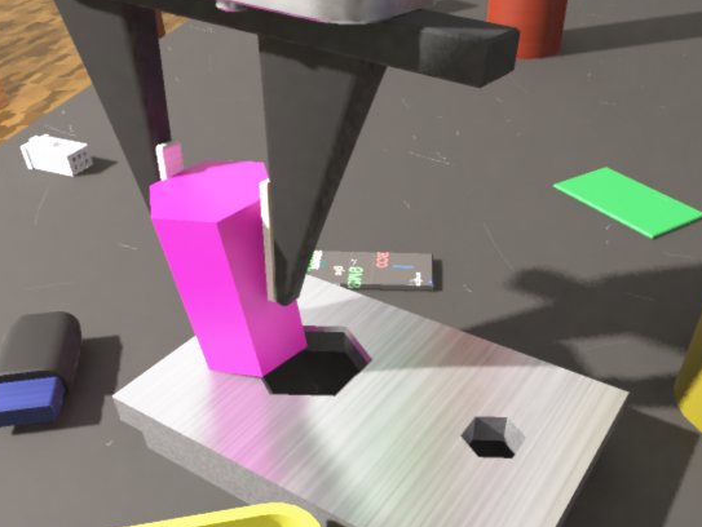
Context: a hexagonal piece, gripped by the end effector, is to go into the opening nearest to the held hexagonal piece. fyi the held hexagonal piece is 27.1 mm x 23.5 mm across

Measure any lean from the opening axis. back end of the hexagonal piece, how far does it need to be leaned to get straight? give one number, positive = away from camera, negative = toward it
+1.7°

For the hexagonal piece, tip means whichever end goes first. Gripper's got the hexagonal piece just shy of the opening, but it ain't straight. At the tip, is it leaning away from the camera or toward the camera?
Away

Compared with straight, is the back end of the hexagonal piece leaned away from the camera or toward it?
Toward the camera

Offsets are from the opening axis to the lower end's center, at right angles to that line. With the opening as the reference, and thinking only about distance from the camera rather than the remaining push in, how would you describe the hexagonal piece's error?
Further from the camera than the target

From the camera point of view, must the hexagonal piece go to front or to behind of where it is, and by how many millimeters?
To front, 7.9 mm

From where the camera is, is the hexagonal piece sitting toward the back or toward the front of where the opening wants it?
back

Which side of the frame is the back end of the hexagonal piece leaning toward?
Left

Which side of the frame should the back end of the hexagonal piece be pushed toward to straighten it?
Right

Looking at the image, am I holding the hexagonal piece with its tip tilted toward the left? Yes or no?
No

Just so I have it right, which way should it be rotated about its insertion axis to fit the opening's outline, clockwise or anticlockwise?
Anticlockwise

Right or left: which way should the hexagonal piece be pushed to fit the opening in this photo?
It should be pushed to the right.

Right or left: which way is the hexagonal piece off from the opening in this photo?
It's off to the left.

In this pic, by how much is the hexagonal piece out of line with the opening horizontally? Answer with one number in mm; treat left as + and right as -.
+12.5 mm
